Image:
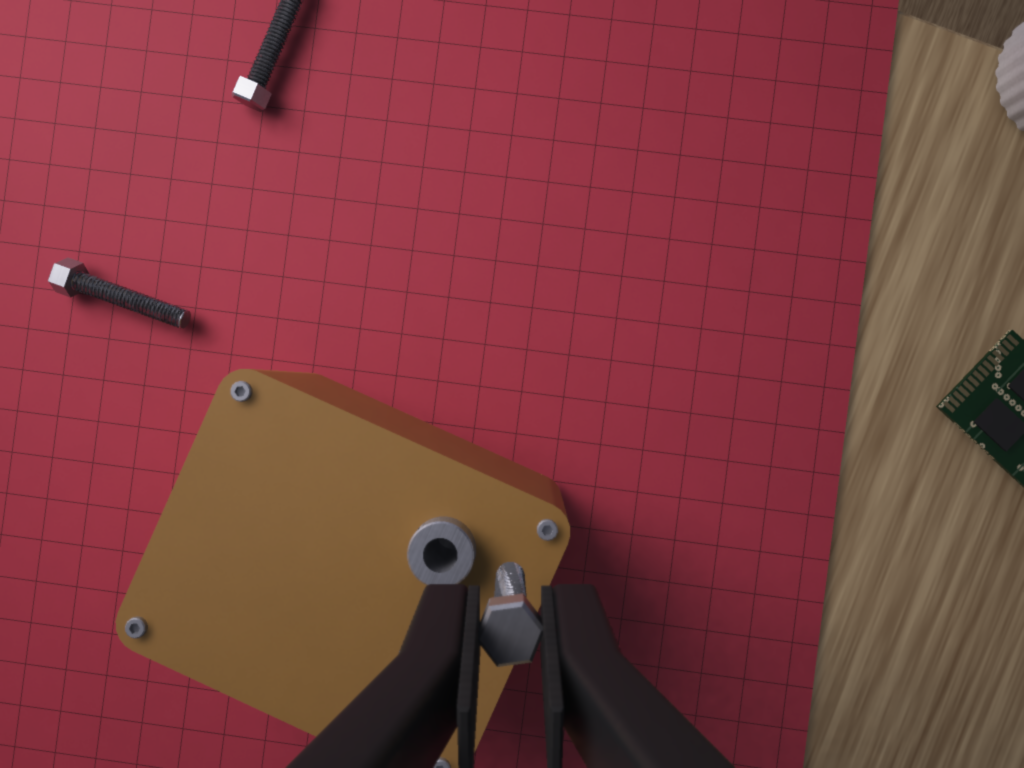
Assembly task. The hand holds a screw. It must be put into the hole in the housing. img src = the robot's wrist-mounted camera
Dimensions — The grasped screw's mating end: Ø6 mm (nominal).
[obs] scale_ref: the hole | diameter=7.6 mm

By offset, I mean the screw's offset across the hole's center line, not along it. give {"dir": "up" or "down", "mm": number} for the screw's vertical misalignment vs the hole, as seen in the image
{"dir": "down", "mm": 2.6}

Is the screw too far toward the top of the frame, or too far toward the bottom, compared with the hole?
Too far toward the bottom

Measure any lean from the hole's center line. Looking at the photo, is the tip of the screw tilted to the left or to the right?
To the left.

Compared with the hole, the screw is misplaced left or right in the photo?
Right

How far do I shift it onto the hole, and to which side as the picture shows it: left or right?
15.3 mm to the left
